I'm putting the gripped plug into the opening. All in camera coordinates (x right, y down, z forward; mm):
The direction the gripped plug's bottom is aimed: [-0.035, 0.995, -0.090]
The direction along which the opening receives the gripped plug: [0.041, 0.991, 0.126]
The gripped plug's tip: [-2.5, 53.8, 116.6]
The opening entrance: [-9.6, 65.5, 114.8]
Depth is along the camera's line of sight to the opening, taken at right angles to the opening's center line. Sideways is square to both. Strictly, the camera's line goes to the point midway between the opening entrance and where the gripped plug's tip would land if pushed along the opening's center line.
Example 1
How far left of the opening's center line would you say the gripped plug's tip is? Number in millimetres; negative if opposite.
-7.8
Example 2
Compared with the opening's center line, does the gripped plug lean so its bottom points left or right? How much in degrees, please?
5 degrees left
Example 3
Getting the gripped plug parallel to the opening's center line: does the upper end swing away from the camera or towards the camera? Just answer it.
towards
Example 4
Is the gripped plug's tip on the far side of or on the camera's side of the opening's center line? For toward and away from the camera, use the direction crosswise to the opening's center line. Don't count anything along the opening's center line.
far side
